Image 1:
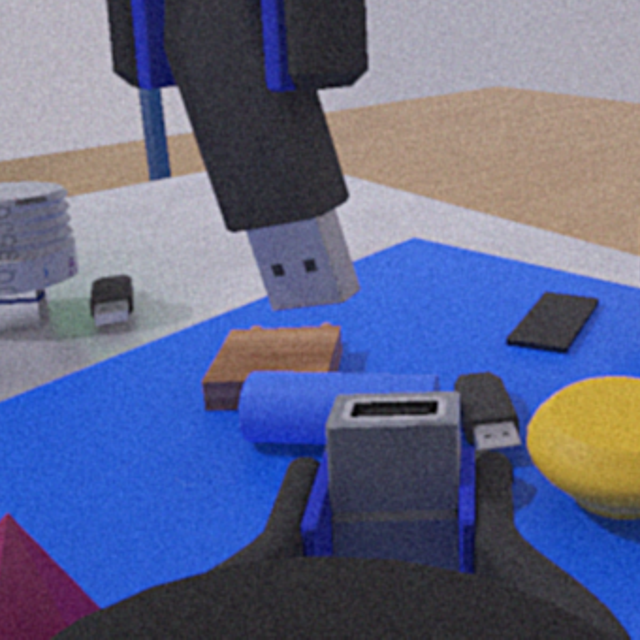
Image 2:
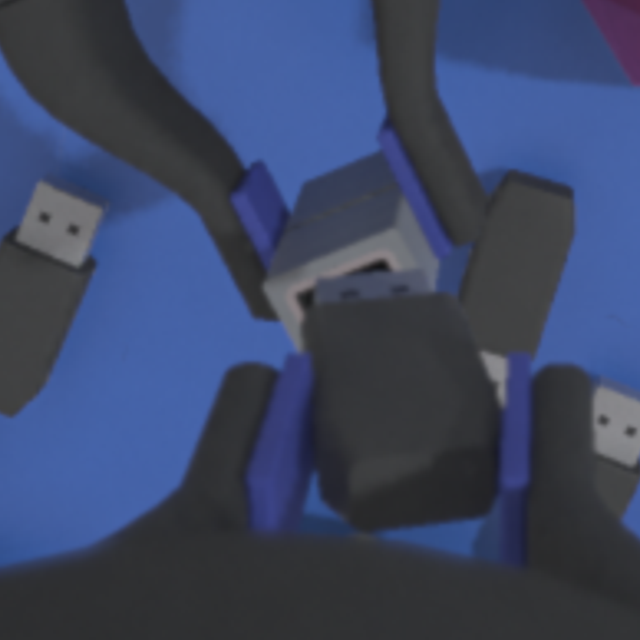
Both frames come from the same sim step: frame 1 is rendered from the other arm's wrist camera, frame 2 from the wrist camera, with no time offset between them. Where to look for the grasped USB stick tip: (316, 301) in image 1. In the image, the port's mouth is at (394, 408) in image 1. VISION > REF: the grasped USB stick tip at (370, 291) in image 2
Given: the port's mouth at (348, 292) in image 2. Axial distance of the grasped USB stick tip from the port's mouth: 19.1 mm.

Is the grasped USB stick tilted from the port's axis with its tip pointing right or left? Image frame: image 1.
Right
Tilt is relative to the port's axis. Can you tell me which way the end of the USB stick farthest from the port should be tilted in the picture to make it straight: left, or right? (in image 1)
Right
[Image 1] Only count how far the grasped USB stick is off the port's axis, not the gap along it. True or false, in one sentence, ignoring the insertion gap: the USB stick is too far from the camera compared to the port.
False, it is not too far from the camera.
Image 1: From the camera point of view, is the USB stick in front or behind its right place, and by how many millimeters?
In front, 5.9 mm
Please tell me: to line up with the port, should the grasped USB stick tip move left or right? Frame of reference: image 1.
Right
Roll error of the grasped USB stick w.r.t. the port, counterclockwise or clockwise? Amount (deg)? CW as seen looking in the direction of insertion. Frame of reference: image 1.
Clockwise, 24°
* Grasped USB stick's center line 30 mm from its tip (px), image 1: (246, 83)
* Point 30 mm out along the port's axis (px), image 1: (387, 208)
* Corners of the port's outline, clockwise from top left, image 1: (353, 402), (439, 399), (437, 415), (348, 417)
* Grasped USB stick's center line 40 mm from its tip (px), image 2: (418, 472)
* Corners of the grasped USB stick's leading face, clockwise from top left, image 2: (314, 277), (424, 267), (424, 306), (315, 316)
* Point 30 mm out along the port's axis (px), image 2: (309, 433)
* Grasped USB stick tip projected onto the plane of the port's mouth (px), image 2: (388, 215)
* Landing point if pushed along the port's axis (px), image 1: (323, 434)
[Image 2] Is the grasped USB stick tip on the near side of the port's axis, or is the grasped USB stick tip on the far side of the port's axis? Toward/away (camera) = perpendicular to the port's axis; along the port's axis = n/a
Near side
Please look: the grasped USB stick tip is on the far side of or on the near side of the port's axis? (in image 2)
Near side
